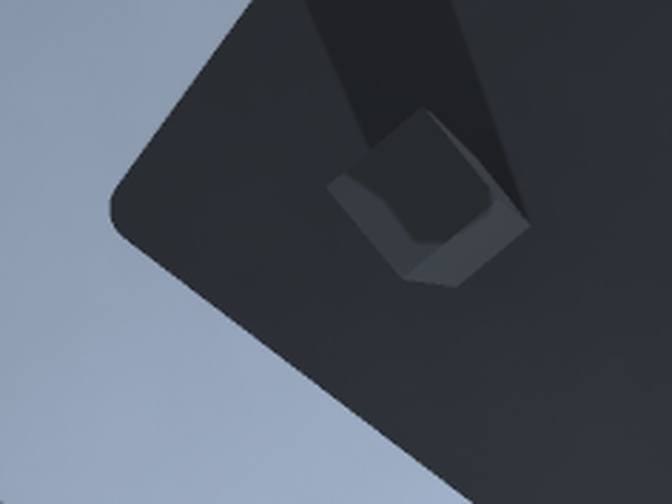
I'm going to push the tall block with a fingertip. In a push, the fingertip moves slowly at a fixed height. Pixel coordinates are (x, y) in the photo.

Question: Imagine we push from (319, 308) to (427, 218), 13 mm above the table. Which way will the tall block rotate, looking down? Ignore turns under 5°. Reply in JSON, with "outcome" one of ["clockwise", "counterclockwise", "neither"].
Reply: {"outcome": "clockwise"}
